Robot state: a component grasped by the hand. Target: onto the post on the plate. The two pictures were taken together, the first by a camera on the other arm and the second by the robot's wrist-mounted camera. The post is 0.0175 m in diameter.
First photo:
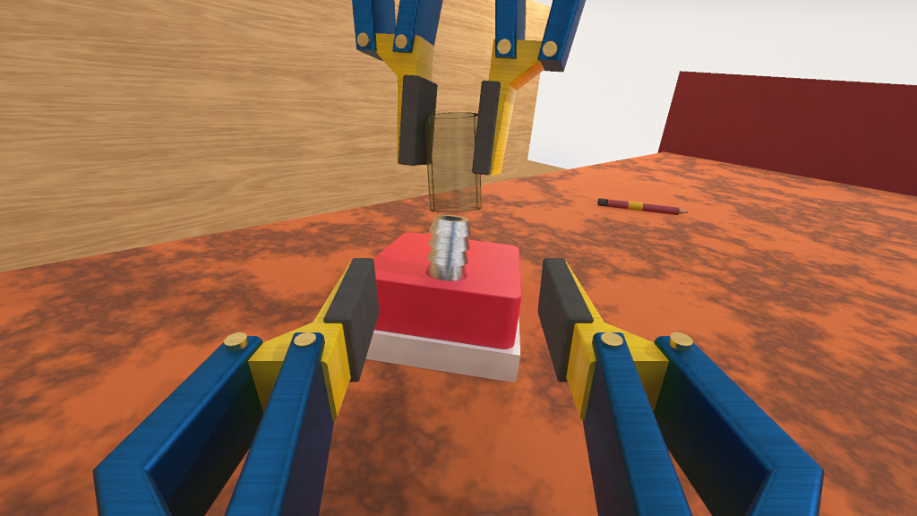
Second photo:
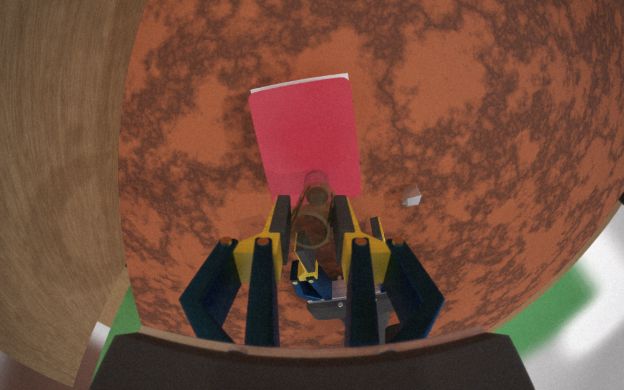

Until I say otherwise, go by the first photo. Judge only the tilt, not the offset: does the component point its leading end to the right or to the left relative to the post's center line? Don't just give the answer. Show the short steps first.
Leading end at [455, 209]
30 mm back along its center line: [452, 132]
If it were straight, that would be at [463, 132]
The difference has a component of 11.1 px to the left
At about 2.57 px/mm, that's 11.1 / 2.57 = 4.3 mm
Its back end leans asin(4.3 / 30) = 8° that way, so its leading end points to the right
Answer: Right
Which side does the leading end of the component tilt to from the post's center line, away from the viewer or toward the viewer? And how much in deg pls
3 degrees toward
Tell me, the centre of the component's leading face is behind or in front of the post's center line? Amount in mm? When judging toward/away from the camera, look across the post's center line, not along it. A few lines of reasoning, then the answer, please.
The first photo: leading end at [455, 209], post at [452, 218]
The second photo: leading end at [318, 197], post at [317, 196]
Let g be the gap along the axis, d the offset away from the first photo's camera, and s the offset to the right in the first photo
s ≈ 1.2 mm
In the first photo it looks 3.7 mm out along the axis: 0.98 g + 0.18 d = 3.7
In the second photo it looks 0.2 mm out along the axis: 0.46 g - 0.86 d - 0.2 s = 0.2
Solving: g = 3.5 mm, d = 1.4 mm
Answer: 1.4 mm behind
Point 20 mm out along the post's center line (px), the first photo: [457, 168]
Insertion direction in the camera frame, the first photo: [-0.10, 0.96, 0.27]
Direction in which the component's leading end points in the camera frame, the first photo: [0.04, 0.98, 0.22]
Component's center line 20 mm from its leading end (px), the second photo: [313, 213]
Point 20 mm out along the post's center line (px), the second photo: [317, 213]
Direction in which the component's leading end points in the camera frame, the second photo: [0.15, -0.44, 0.89]
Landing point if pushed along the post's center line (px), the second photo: [318, 194]
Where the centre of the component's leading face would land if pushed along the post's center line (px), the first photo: [454, 217]
